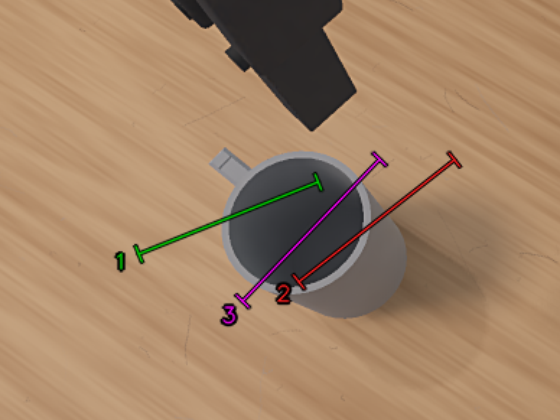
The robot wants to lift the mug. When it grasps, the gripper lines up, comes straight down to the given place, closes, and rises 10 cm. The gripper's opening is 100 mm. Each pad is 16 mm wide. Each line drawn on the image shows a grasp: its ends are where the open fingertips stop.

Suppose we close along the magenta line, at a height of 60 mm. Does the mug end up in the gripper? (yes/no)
yes
